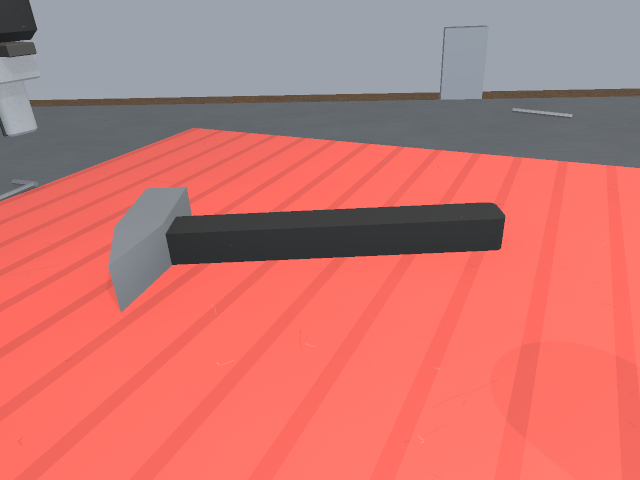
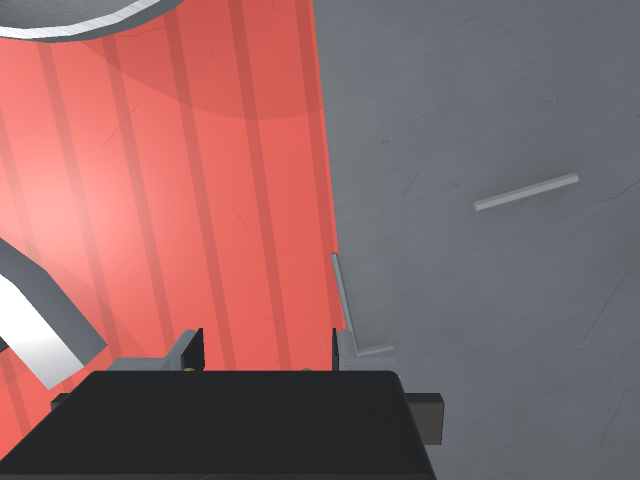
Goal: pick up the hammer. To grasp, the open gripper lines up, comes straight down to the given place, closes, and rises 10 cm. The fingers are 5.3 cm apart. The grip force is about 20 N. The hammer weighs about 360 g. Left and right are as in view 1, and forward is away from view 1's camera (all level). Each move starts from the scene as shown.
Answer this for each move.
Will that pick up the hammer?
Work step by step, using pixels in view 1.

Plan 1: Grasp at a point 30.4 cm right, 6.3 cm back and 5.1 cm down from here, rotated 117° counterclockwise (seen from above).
Open fingertips: [531, 250] and [507, 207]
Their height above the table: 0.5 cm
Way in: clear.
Between the pads: nothing. They close 0.2 cm to the side of it.
Answer: No.

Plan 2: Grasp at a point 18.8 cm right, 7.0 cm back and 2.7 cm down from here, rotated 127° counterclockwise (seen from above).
Open fingertips: [298, 182] and [302, 222]
Their height above the table: 2.9 cm
Way in: clear.
Between the pads: nothing. They close 1.1 cm short of it.
Answer: No.

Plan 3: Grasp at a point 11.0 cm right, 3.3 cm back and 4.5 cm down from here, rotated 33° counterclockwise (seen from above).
Open fingertips: [127, 211] and [216, 207]
Their height above the table: 1.1 cm
Way in: clear.
The fingers overlap it by 1.3 cm from their tips.
Width at the pads: 2.3 cm
Once gripped, the pads press on it head-on.
Weight: about 360 g
Center of mass: [171, 233], 3.5 cm horizontally from the middle of where it's gripped
The pads can hold that.
Answer: Yes.

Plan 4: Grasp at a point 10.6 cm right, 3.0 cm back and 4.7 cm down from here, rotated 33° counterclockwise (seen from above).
Open fingertips: [124, 211] and [212, 208]
Their height above the table: 0.9 cm
Way in: clear.
The fingers overlap it by 1.4 cm from their tips.
Width at the pads: 2.3 cm
Once gripped, the pads press on it head-on.
Weight: about 360 g
Center of mass: [171, 233], 3.7 cm horizontally from the middle of where it's gripped
The pads can hold that.
Answer: Yes.

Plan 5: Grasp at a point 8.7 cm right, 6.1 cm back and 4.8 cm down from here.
Open fingertips: [88, 227] and [150, 248]
Their height above the table: 0.8 cm
Way in: a finger hits the hammer at [157, 215].
Answer: No.

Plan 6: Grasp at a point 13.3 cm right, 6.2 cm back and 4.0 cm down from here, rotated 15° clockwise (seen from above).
Open fingertips: [174, 207] and [225, 235]
Their height above the table: 1.6 cm
Way in: a finger hits the hammer at [183, 191].
Answer: No.
